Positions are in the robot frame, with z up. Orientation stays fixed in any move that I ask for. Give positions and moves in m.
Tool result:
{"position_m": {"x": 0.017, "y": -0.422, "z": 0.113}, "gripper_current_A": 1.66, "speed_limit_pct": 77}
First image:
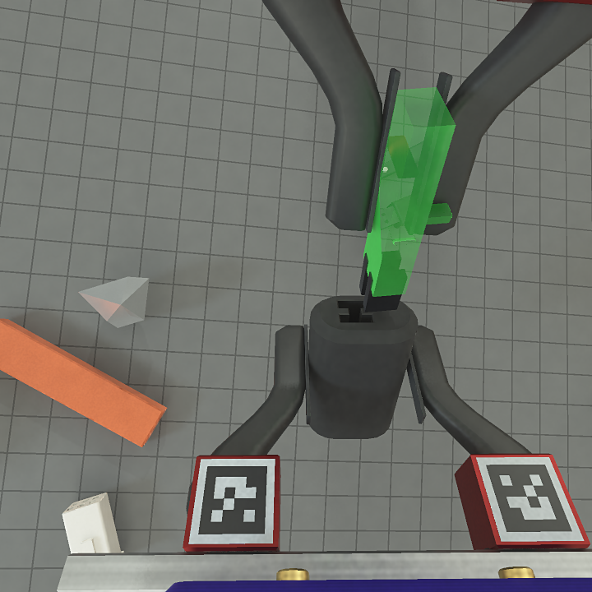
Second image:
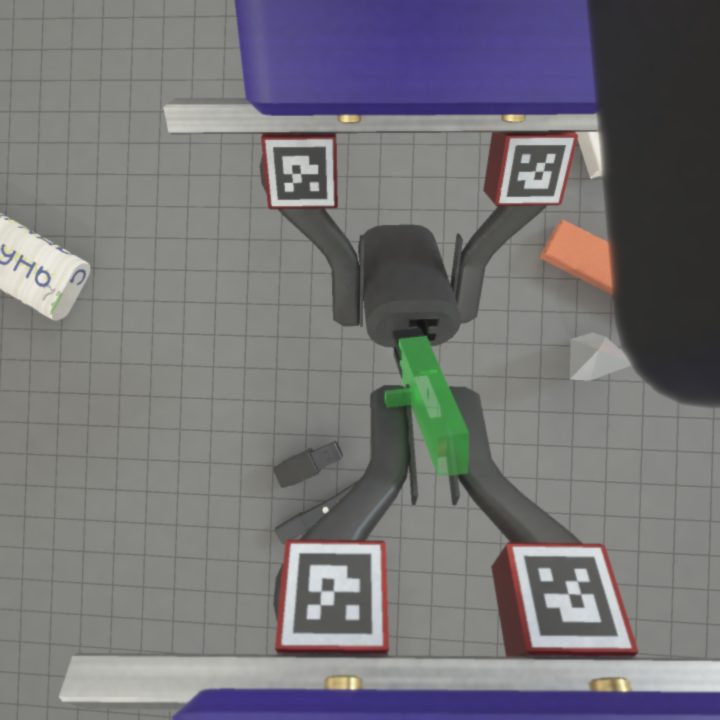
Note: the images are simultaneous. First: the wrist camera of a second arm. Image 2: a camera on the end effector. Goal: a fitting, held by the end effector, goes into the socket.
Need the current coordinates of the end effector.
{"x": 0.017, "y": -0.422, "z": 0.113}
